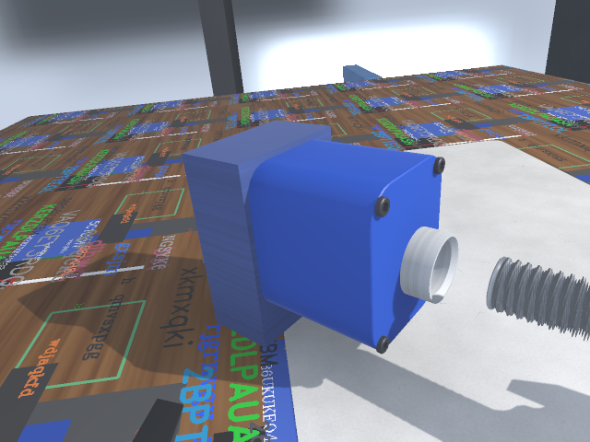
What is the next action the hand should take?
It's lined up and straight, so push it straight in.
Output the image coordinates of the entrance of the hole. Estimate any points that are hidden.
(445, 268)
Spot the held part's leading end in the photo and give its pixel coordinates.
(495, 282)
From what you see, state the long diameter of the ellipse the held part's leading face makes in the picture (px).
51 px
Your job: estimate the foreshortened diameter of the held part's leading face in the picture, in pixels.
12 px
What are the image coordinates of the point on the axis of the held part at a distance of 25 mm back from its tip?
(577, 306)
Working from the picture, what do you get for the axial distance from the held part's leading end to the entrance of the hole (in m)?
0.0182 m
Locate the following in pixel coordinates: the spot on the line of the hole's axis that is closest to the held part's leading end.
(495, 283)
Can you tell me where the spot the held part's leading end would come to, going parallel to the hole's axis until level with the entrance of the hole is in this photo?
(445, 267)
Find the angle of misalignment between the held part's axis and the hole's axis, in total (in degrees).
0 degrees
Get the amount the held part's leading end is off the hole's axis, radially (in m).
0.0004 m
